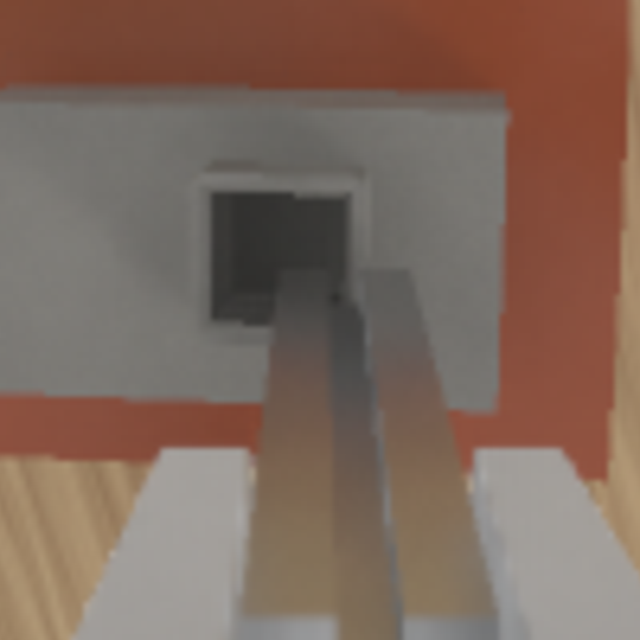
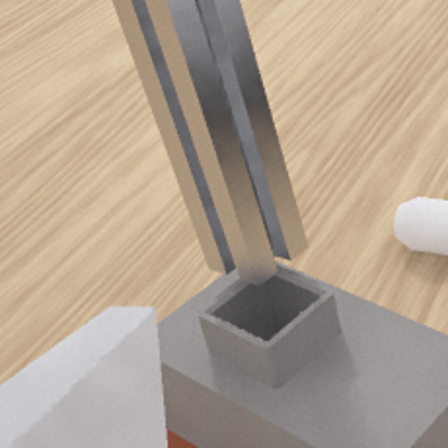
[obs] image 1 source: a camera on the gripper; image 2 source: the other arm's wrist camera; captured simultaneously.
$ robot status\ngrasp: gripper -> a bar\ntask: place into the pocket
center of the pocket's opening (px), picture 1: (276, 261)
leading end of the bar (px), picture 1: (344, 331)
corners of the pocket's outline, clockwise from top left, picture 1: (209, 192), (344, 196), (342, 329), (209, 325)
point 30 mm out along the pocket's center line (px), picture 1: (240, 316)
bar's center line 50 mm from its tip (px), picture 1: (352, 460)
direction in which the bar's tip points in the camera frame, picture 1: [0.00, -0.26, 0.97]
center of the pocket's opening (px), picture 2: (265, 301)
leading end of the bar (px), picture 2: (258, 257)
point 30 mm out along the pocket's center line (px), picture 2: (233, 176)
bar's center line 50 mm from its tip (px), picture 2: (185, 28)
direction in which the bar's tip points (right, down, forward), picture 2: [0.14, 0.81, 0.57]
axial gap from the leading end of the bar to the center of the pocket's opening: 2.9 mm
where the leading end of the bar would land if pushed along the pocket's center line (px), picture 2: (261, 268)
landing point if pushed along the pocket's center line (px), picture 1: (346, 325)
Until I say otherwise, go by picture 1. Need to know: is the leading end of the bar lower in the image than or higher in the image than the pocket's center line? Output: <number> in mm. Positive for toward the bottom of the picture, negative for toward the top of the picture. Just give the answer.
7.5
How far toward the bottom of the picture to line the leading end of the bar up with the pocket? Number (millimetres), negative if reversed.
-7.5
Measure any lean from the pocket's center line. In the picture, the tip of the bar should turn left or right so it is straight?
right
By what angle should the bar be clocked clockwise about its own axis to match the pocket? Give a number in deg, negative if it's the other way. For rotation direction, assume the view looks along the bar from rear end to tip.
1
